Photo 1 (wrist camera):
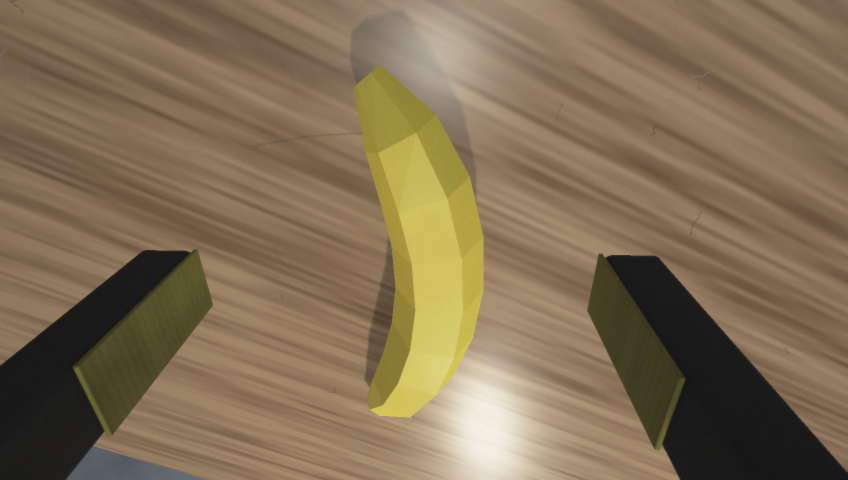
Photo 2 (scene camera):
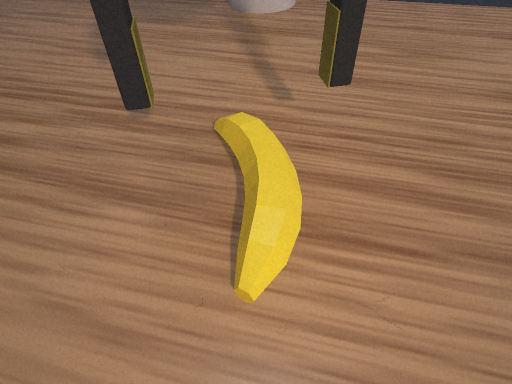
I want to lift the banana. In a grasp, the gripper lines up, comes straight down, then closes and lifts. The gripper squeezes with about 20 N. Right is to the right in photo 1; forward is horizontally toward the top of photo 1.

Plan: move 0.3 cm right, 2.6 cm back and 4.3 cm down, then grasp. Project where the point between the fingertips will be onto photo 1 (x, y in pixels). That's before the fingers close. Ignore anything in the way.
[419, 275]

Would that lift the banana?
Yes.
